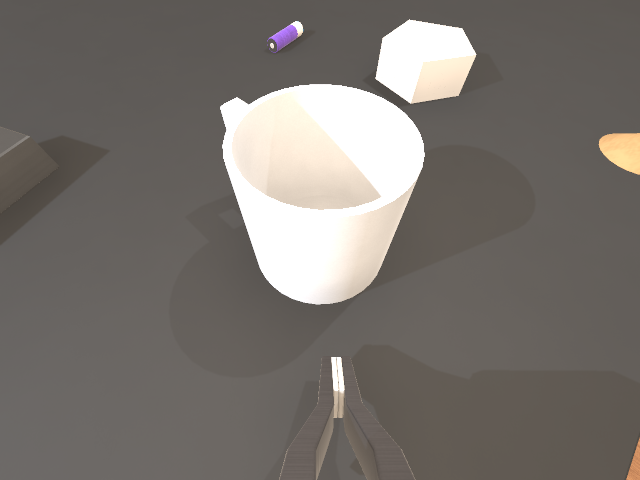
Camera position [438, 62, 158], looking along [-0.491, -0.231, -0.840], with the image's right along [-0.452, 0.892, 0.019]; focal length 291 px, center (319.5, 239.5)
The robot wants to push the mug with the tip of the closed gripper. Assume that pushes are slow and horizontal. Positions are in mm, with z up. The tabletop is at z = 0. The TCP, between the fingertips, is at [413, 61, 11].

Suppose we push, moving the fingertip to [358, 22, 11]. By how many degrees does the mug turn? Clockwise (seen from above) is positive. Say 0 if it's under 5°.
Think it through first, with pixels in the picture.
The push goes from [335, 369] to [315, 246].
In the picture, it goes mostly up.
The center of mass is at [313, 204]. Projected to the push's height, it's at [313, 228].
The push's line passes through the center of mass.
Pushing up, through the center of mass, slides it with almost no turn.
Answer: 0
